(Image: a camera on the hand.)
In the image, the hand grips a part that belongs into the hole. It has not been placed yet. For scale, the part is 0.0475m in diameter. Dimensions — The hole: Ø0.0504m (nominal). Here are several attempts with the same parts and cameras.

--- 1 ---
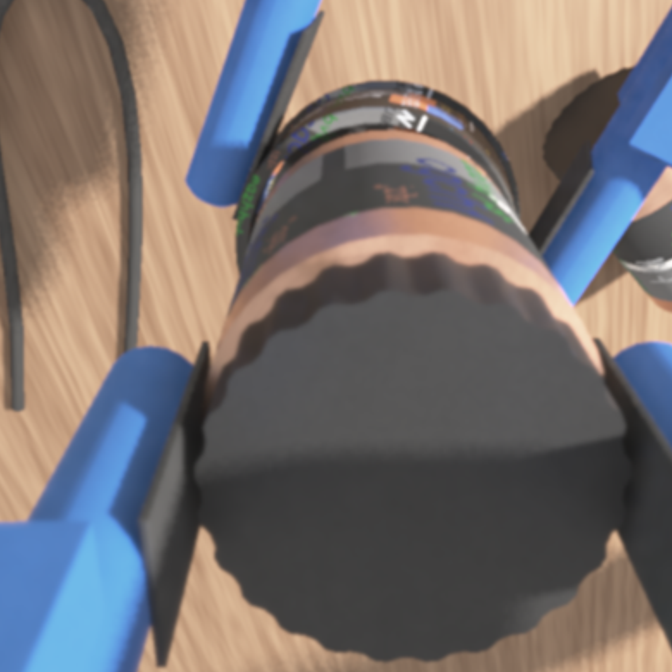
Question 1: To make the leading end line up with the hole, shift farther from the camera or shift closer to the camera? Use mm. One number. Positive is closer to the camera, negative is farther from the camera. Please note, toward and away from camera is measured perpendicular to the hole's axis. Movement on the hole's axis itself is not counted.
-3.5

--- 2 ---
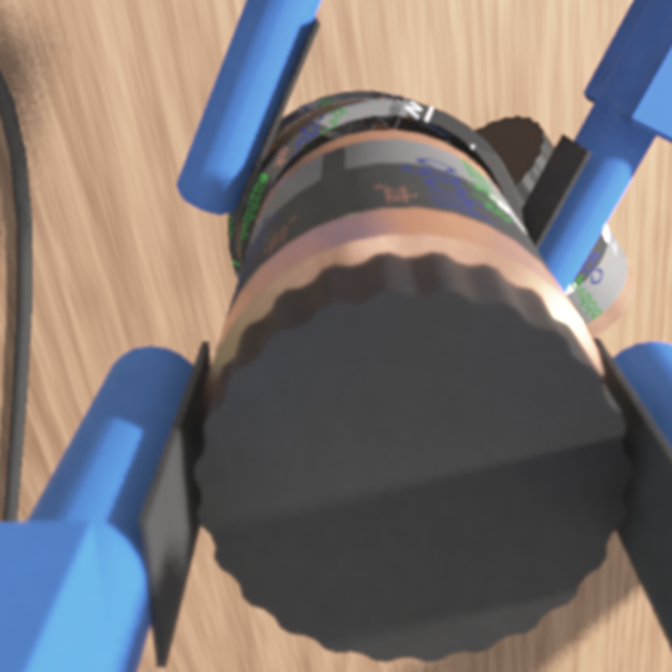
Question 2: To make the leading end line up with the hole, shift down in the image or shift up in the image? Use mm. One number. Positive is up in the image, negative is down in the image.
0.1

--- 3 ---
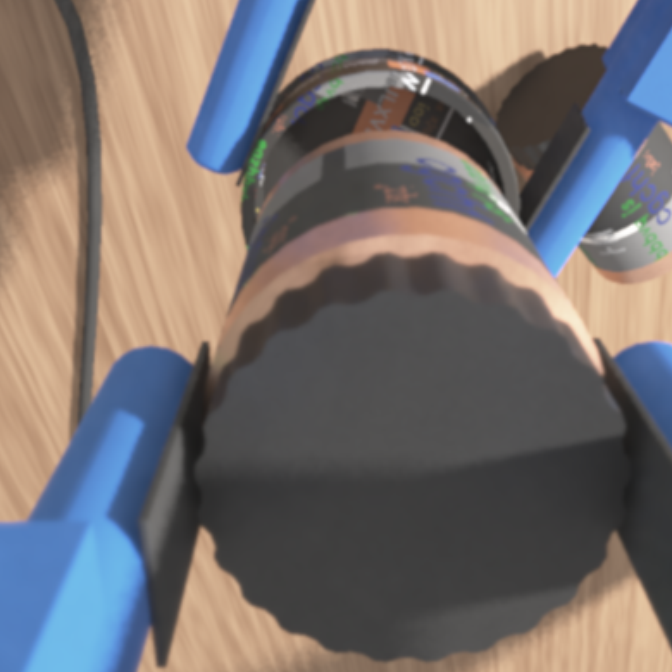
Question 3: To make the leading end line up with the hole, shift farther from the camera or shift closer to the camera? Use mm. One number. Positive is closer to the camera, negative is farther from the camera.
2.4

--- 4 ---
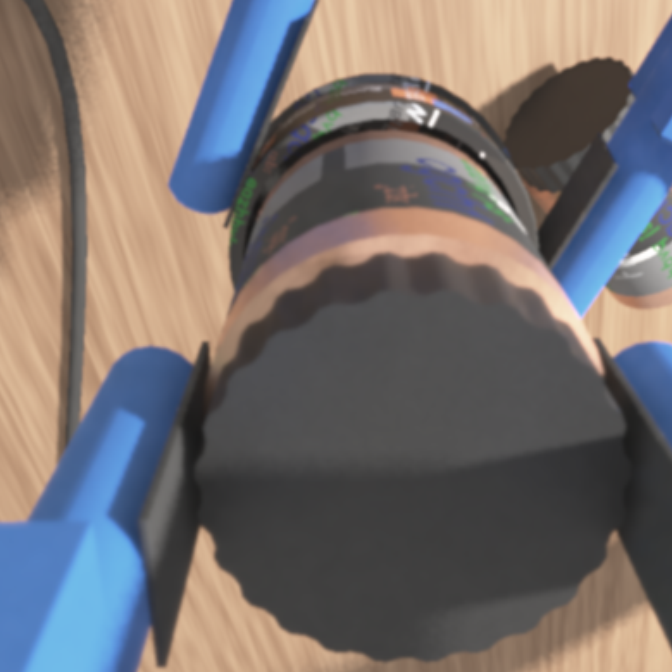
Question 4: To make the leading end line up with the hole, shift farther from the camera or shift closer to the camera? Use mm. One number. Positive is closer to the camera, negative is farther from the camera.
0.0

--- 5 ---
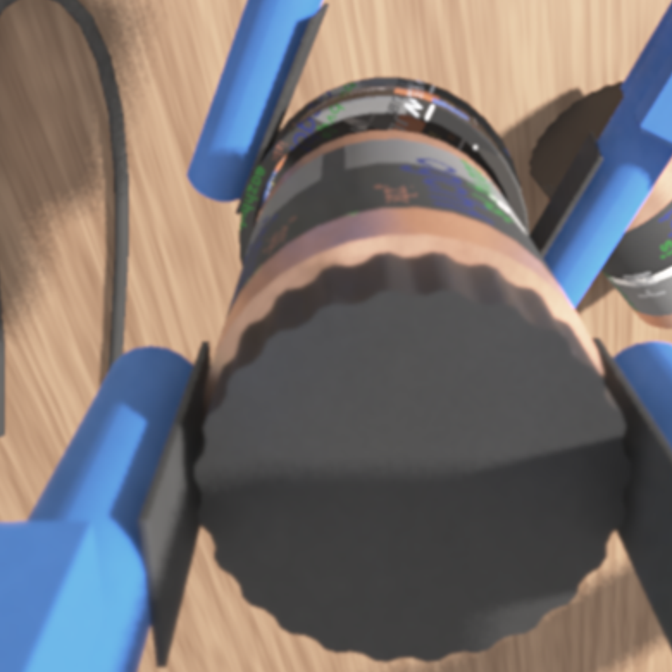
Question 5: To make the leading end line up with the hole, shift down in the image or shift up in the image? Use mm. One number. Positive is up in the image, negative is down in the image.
-0.4
